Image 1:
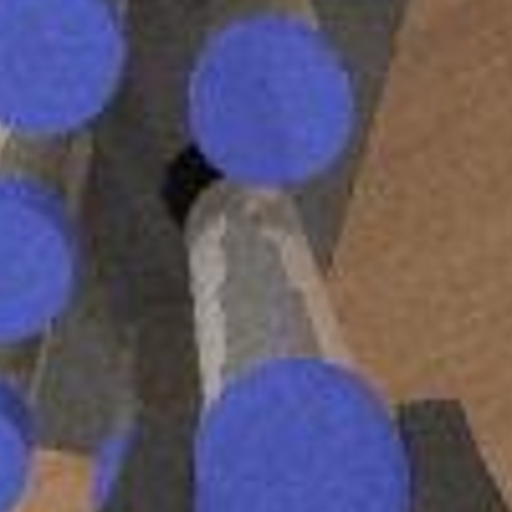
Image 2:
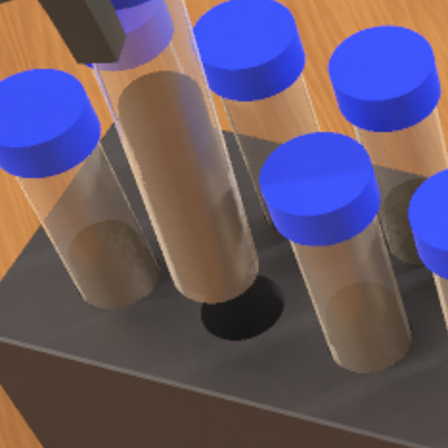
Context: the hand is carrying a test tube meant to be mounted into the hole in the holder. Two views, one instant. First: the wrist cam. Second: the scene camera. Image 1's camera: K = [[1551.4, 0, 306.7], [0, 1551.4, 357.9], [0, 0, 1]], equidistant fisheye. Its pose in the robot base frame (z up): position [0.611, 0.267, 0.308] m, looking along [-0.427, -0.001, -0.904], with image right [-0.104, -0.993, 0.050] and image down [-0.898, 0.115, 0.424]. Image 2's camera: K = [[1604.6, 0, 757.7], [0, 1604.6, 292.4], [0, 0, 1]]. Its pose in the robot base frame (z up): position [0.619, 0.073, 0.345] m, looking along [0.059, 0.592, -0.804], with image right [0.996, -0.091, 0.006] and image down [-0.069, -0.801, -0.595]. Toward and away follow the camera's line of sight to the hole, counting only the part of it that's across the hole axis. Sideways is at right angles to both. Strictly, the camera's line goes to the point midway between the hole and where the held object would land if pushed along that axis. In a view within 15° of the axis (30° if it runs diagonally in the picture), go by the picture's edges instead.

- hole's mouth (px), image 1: (215, 189)
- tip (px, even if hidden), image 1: (242, 227)
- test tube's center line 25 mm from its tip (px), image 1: (253, 275)
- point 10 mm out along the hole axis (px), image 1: (215, 210)
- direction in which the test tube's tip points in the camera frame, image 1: [-0.10, -0.34, 0.94]
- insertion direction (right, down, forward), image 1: [-0.05, -0.42, 0.90]
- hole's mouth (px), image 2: (242, 306)
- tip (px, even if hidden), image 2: (216, 270)
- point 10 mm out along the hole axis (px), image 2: (230, 277)
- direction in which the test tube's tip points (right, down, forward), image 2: [-0.10, 0.55, 0.83]
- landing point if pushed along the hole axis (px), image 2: (239, 322)
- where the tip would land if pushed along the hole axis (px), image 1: (240, 188)

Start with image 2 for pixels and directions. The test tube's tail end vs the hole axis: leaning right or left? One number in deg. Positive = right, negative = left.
+3

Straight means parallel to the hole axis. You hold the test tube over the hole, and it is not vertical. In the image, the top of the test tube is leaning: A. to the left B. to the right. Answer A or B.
B

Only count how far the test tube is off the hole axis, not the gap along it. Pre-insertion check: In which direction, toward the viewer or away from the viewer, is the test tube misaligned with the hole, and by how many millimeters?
Toward the viewer, 3.5 mm

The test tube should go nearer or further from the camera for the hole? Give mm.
Further, 3.5 mm.

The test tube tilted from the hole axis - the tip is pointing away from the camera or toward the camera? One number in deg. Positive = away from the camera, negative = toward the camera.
+5

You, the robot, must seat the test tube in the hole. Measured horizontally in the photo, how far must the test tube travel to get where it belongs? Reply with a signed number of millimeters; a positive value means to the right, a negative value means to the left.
+1.9 mm

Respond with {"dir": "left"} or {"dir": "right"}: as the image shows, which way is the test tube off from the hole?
{"dir": "left"}
